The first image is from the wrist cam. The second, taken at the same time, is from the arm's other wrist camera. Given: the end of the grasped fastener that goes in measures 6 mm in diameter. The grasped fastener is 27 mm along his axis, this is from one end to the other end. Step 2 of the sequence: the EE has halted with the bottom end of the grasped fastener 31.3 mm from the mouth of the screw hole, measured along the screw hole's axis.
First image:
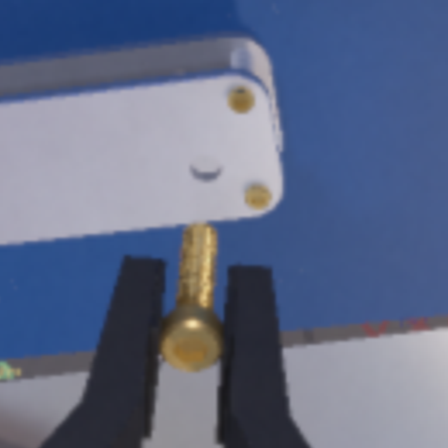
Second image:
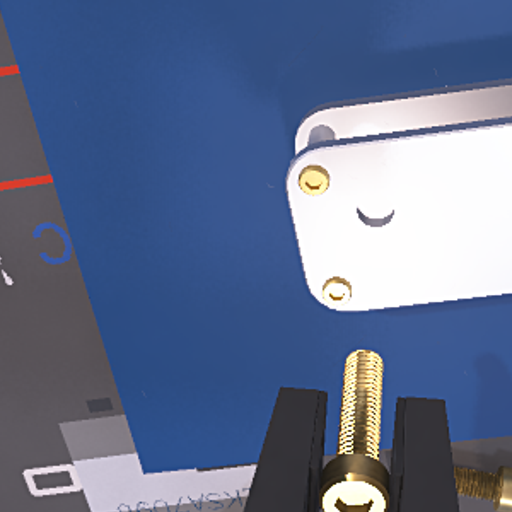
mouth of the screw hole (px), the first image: (205, 168)
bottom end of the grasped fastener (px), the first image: (200, 235)
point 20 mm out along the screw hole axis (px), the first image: (201, 231)
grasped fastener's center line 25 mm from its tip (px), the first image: (191, 339)
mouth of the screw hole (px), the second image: (375, 211)
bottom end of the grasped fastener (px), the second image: (364, 363)
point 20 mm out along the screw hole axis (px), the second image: (370, 275)
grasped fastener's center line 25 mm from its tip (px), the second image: (354, 491)
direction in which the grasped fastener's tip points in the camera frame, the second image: [0.03, -0.42, 0.91]
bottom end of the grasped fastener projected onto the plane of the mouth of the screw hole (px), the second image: (373, 251)
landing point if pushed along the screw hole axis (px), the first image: (208, 133)
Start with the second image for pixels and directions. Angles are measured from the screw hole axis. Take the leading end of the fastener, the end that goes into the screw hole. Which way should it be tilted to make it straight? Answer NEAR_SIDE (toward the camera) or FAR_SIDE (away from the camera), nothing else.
FAR_SIDE
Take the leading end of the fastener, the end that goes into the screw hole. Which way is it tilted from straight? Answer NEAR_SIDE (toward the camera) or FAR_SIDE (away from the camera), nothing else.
NEAR_SIDE
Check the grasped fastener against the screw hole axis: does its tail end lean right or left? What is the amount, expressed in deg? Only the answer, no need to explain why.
0°
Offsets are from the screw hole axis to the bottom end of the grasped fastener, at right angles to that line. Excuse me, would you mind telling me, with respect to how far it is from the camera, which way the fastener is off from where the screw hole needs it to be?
Too far from the camera
